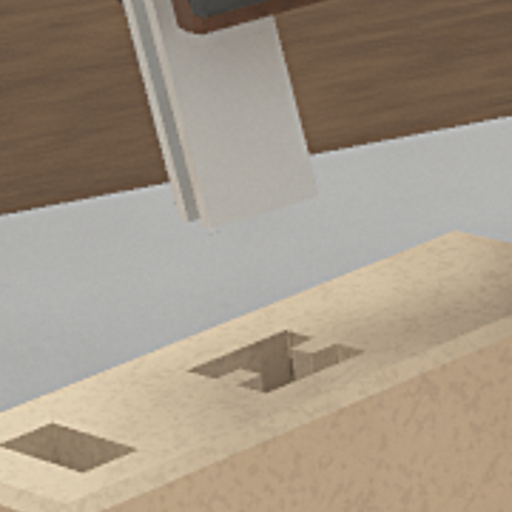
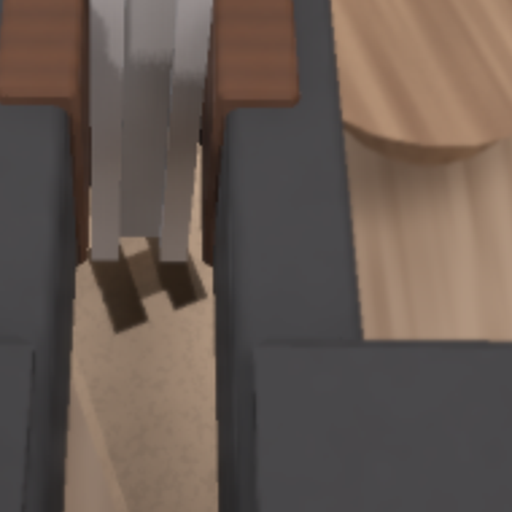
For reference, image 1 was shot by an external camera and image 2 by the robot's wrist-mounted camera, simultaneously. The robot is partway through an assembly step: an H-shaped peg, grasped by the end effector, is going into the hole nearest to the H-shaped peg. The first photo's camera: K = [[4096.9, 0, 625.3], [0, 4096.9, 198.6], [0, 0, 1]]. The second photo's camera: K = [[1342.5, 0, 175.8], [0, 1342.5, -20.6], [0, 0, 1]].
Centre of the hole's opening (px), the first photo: (276, 361)
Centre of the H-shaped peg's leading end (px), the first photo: (249, 208)
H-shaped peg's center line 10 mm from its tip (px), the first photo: (217, 84)
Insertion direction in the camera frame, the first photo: [0.12, 0.95, 0.30]
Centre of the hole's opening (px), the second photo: (145, 273)
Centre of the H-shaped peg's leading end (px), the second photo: (140, 219)
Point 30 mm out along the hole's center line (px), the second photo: (96, 125)
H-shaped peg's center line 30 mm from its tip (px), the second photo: (148, 27)
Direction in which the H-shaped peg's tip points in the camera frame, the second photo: [-0.04, 0.64, 0.76]
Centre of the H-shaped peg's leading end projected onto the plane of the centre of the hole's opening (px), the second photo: (157, 273)
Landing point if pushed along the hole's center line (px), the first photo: (272, 356)
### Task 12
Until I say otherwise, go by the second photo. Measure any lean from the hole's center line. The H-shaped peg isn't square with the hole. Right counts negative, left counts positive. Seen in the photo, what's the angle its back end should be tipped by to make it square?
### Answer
10°
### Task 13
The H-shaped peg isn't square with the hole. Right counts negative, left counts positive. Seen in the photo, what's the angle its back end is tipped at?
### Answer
-10°
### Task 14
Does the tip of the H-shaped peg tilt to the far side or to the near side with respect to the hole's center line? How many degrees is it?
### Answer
0°
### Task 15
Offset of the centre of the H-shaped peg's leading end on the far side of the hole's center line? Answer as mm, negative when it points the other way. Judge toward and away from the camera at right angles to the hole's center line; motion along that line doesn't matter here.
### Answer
-0.5
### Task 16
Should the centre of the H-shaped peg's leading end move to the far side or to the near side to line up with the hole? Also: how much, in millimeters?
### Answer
Far side, 0.5 mm
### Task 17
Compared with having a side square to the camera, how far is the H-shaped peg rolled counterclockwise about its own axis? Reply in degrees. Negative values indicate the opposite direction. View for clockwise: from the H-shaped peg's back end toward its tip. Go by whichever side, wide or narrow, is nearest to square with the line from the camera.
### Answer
1
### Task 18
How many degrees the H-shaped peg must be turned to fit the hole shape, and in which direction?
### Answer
20° counterclockwise
